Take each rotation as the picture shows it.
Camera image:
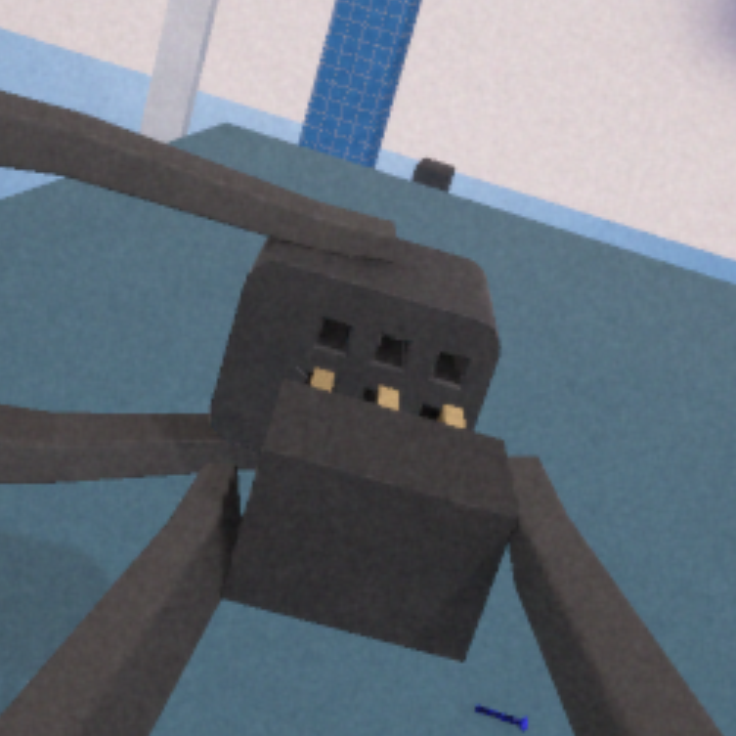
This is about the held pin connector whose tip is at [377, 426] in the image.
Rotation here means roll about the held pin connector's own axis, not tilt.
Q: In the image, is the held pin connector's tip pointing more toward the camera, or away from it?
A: Away
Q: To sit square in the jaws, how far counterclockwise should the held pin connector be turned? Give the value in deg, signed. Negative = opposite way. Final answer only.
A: 18
